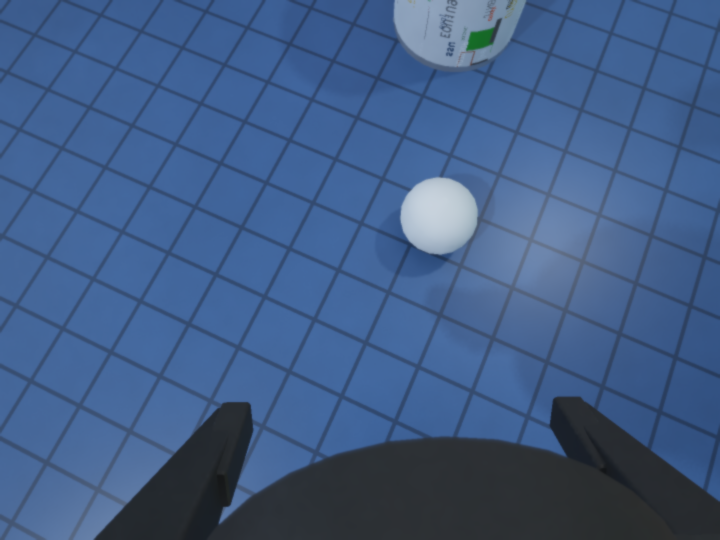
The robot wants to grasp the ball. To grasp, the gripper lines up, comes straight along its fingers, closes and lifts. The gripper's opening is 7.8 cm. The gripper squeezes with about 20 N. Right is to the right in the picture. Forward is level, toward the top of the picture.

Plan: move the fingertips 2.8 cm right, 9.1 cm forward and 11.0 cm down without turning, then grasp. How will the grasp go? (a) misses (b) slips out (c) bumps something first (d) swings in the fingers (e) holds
e

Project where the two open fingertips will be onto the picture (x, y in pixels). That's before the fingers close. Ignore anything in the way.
[361, 230] and [512, 228]

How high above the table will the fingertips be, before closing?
1.4 cm
